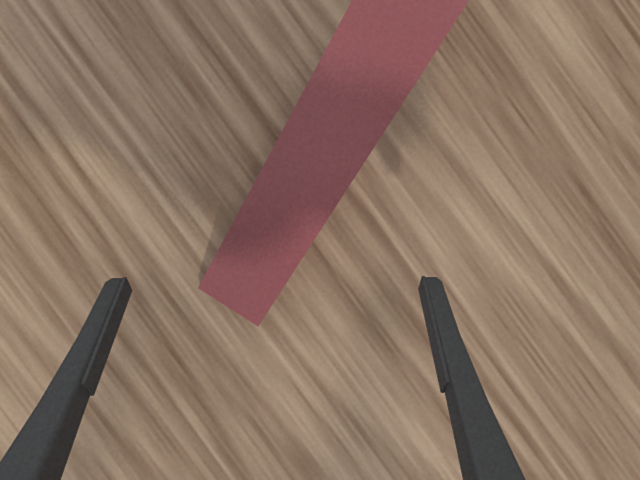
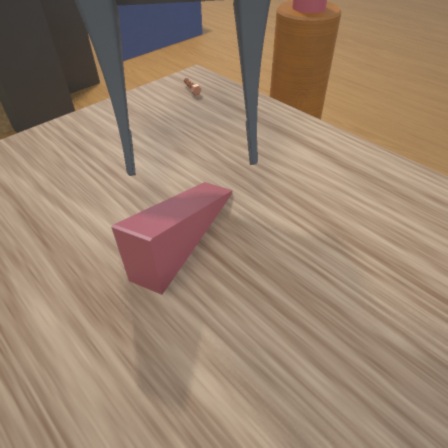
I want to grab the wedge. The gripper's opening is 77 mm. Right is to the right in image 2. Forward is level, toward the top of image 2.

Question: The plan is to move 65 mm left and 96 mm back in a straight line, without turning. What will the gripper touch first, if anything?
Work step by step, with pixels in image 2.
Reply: Path of the gripper's tip: [193, 169] to [49, 291]
Height above the table: 28 mm to 28 mm
After 64 mm, a finger hits the wedge at [192, 214].
Answer: The wedge
